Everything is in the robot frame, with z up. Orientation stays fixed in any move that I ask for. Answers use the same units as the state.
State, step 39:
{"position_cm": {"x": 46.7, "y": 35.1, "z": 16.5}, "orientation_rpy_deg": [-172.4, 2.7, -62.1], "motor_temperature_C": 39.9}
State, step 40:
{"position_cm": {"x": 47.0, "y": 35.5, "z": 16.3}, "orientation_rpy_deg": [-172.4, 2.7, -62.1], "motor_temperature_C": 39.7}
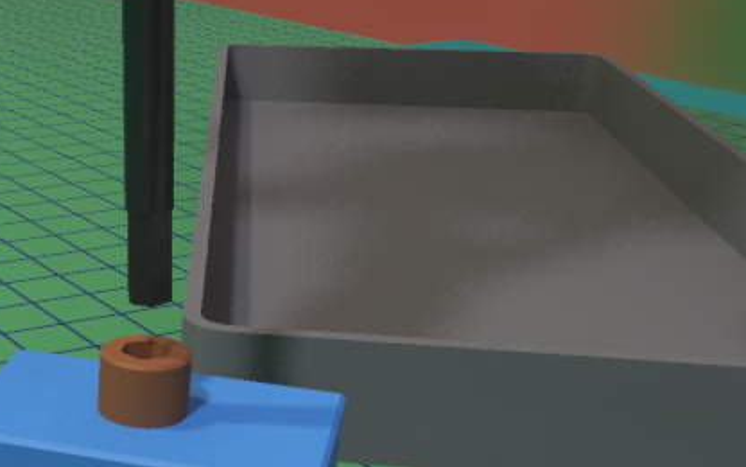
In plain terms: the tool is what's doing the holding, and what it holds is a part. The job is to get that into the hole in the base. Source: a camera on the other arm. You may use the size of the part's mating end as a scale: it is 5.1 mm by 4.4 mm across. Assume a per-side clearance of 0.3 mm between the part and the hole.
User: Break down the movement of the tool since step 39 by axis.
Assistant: {"x": 0.3, "y": 0.4, "z": -0.2}

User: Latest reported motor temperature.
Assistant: 39.7 C
